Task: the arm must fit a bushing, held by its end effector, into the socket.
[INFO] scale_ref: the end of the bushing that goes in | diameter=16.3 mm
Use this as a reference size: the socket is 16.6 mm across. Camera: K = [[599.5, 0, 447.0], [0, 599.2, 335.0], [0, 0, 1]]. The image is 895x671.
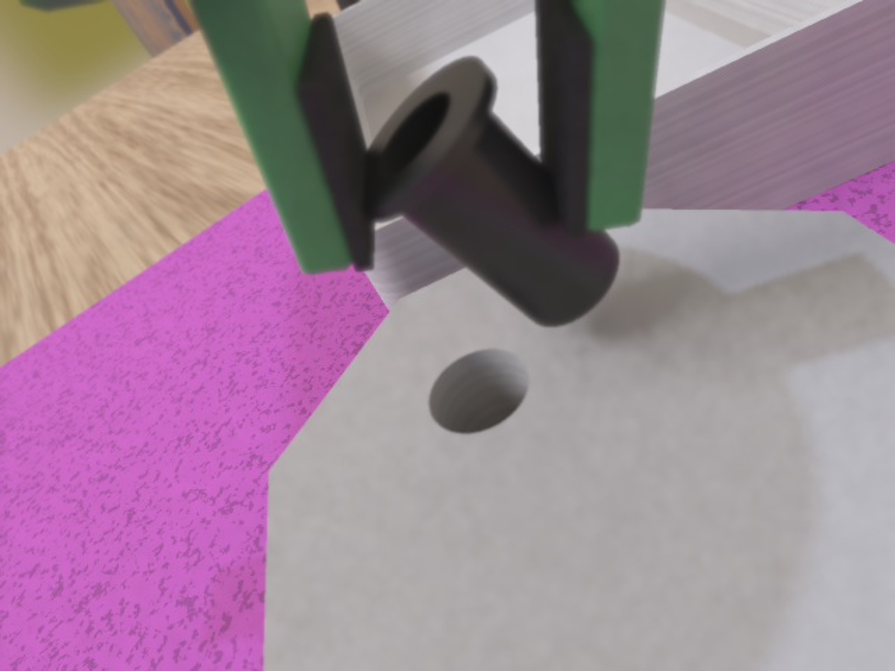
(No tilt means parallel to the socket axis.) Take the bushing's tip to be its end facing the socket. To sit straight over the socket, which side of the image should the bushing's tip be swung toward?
Left
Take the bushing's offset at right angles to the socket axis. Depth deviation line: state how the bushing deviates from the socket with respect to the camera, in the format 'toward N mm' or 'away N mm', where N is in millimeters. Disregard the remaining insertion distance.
away 3.1 mm
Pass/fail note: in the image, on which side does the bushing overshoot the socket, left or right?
Right
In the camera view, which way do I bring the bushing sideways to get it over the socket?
To the left
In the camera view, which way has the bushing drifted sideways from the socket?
To the right
